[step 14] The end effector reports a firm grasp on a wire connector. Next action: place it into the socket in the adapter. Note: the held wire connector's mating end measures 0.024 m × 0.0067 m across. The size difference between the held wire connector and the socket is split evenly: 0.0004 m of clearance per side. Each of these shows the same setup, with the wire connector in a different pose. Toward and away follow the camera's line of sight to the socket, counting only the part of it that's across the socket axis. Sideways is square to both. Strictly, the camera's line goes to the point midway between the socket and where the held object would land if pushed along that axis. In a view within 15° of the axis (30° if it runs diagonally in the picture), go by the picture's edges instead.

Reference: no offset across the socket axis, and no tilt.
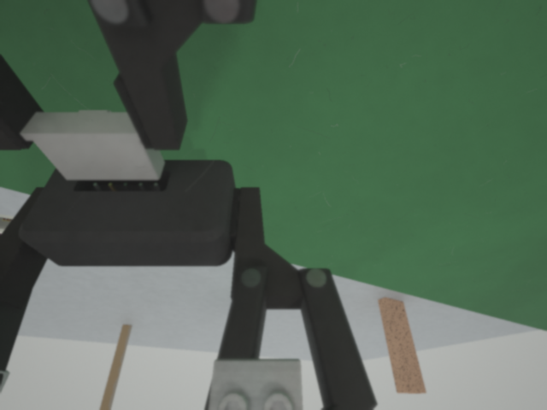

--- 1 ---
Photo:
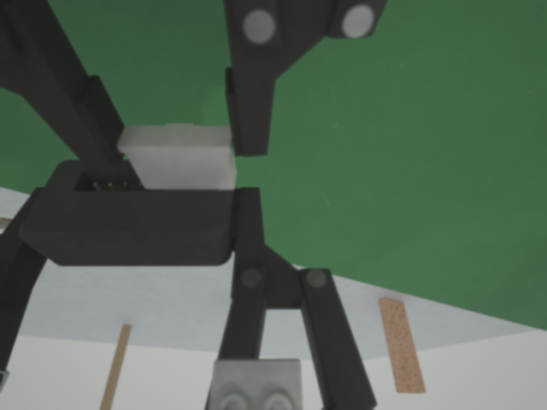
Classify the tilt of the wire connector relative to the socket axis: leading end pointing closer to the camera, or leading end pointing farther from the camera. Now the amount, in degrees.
0°
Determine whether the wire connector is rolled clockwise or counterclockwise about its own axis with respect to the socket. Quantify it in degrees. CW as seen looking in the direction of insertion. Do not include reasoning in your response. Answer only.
0°
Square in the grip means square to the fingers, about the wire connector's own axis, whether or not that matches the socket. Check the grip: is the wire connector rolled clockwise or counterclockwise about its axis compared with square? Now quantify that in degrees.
clockwise, 7°
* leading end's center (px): (191, 180)
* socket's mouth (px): (123, 180)
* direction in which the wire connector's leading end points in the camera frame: [0.00, 0.59, 0.81]
